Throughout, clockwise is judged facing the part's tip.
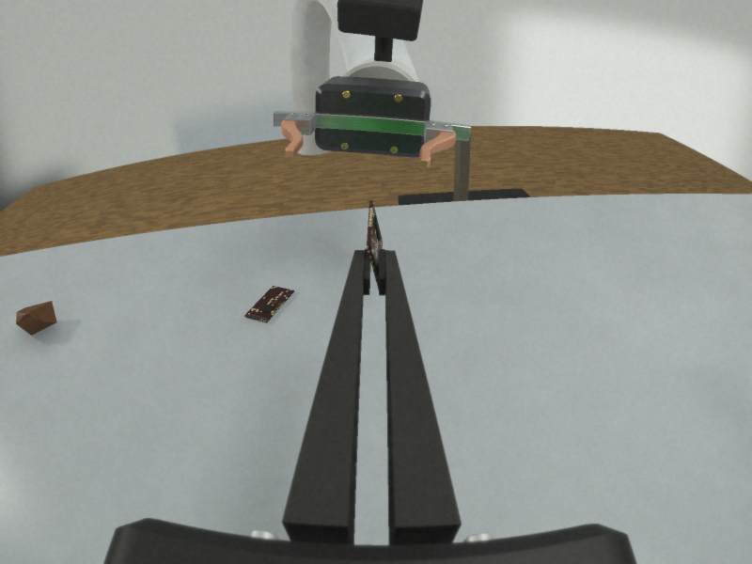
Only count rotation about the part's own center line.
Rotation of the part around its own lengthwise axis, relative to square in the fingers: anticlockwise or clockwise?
Clockwise
